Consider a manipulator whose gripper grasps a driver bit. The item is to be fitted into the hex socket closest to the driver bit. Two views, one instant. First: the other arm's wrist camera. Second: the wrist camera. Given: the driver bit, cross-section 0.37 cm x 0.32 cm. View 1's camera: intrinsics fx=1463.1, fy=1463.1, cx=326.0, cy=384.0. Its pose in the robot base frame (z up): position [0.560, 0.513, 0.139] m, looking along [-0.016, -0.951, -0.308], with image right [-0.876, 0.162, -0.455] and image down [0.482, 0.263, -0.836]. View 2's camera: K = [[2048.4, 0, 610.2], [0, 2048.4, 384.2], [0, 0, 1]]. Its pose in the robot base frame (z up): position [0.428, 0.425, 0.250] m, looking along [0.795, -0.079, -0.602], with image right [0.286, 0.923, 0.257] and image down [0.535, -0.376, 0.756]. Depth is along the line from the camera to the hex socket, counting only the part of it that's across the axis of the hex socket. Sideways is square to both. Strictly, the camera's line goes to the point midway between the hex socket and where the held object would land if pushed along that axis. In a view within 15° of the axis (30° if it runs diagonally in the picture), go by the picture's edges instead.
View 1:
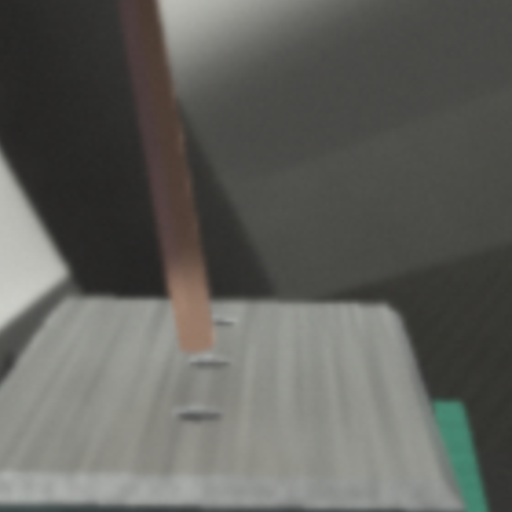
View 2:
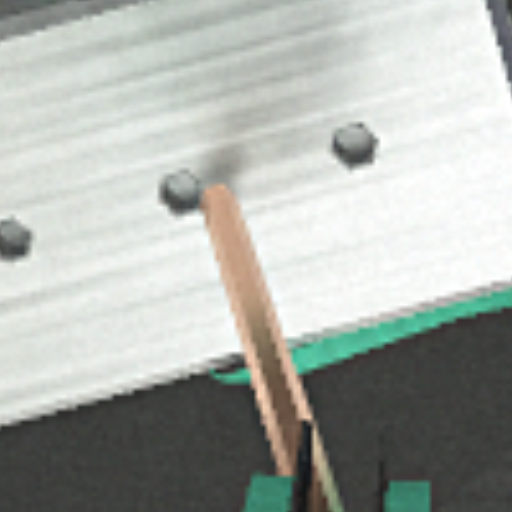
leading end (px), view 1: (198, 346)
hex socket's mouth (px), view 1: (208, 361)
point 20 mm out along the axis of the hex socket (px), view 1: (210, 153)
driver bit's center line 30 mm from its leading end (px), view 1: (143, 25)
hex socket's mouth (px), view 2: (181, 194)
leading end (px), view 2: (217, 199)
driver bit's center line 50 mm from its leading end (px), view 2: (300, 458)
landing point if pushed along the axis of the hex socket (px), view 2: (220, 191)
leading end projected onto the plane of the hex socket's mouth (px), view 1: (198, 371)

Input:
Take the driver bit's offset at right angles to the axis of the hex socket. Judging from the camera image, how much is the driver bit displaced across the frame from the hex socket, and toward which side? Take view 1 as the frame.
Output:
1.0 mm toward the left

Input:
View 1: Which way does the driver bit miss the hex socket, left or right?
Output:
left

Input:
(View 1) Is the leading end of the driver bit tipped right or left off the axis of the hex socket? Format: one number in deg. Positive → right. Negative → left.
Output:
9

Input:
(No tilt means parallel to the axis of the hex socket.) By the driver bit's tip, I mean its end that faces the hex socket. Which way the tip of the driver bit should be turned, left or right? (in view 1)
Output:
It should be turned to the left.

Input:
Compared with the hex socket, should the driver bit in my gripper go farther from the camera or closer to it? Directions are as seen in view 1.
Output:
It should go farther from the camera.

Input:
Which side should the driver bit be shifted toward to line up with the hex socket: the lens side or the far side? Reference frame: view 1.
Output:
the far side

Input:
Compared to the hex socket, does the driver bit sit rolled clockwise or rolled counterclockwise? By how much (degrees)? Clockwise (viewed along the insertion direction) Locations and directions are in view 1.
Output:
Hard to tell from this view: somewhere between 14° clockwise and 18° counterclockwise. I'd look again from closer, or from another side.

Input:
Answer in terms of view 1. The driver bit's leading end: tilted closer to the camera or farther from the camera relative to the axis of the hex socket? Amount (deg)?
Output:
farther, 10°

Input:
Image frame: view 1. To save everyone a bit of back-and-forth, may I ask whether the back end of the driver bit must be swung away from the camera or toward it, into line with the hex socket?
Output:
Away
